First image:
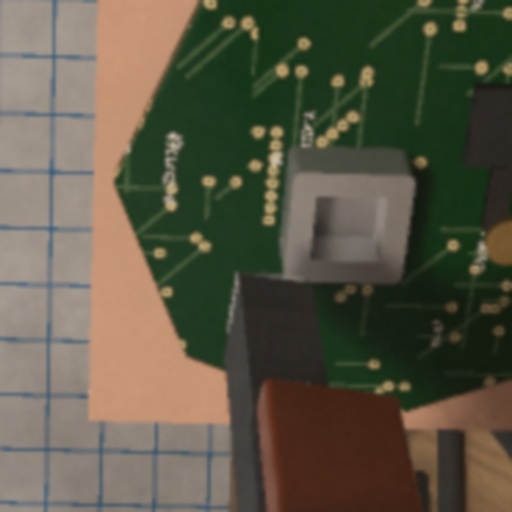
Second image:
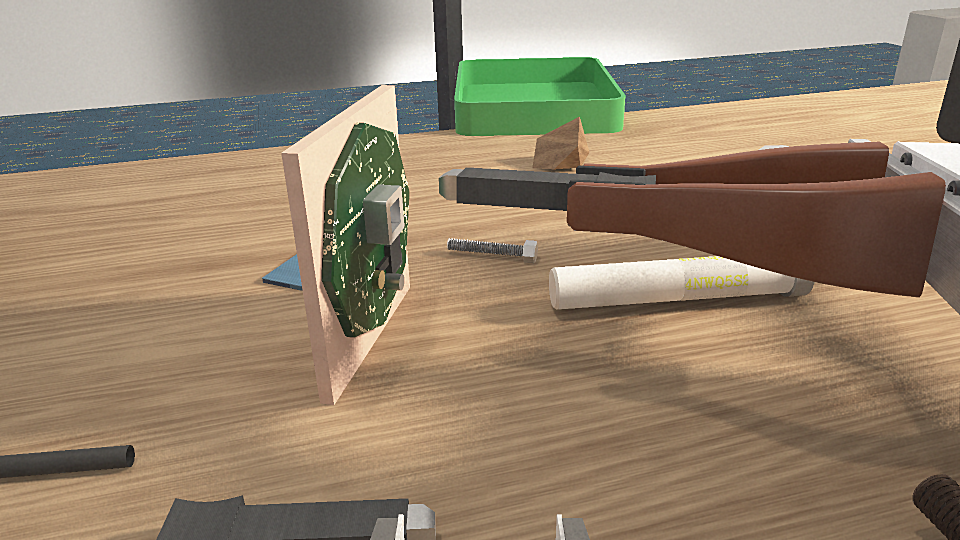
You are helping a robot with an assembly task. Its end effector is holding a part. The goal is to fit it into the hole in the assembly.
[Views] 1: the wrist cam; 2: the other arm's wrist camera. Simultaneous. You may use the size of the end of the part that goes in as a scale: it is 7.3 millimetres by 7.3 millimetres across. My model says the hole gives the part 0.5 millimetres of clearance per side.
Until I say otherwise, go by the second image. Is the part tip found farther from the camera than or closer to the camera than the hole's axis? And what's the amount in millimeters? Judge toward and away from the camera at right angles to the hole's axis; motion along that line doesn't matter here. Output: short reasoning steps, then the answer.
The second image: tip at (441, 183), hole at (395, 215)
The first image: tip at (263, 291), hole at (348, 229)
Let g be the gap along the axis, d the offset away from the second image's camera, and s the offset downward in the second image
s ≈ -10.0 mm
In the second image it looks 12.5 mm out along the axis: 0.95 g + 0.32 d + 0.01 s = 12.5
In the first image it looks 4.4 mm out along the axis: 0.48 g - 0.68 d + 0.56 s = 4.4
Solving: g = 14.7 mm, d = -4.3 mm
=> 4.3 mm closer
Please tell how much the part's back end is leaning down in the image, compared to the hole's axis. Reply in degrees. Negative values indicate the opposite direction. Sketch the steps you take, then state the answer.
Tip at (441, 183)
30 mm back along its center line: (544, 190)
If it were straight, that would be at (544, 189)
The difference has a component of 0.6 px down in the image
At about 3.61 px/mm, that's 0.6 / 3.61 = 0.2 mm
Its back end leans asin(0.2 / 30) = 0° that way
=> 0
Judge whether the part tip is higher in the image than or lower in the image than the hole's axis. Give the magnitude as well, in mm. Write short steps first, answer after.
Tip at (441, 183), hole at (395, 215)
Gap along the axis ≈ 14.7 mm
Pushed straight in, it lands at (392, 180)
Its miss has a component of 34.0 px up in the image
Scale that way ≈ 3.4 px/mm
Offset = 34.0 / 3.4 = 10.0 mm
=> 10.0 mm higher
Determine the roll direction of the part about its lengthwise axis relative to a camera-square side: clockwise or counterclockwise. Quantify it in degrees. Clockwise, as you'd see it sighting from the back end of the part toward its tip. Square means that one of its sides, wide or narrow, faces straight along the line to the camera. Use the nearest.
16 degrees counterclockwise
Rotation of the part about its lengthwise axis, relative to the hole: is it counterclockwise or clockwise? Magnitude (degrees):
5 degrees clockwise
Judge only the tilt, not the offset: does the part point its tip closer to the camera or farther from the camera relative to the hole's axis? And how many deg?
1 degree farther
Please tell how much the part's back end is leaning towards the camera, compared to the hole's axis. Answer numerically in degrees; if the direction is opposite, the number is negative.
+1
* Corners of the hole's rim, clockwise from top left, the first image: (316, 196), (387, 198), (379, 262), (309, 260)
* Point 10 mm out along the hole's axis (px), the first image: (357, 272)
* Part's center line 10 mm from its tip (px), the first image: (269, 340)
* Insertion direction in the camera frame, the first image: [-0.02, -0.62, 0.78]
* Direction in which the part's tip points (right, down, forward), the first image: [-0.02, -0.63, 0.77]
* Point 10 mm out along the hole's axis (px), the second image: (427, 217)
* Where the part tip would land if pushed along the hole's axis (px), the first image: (255, 227)
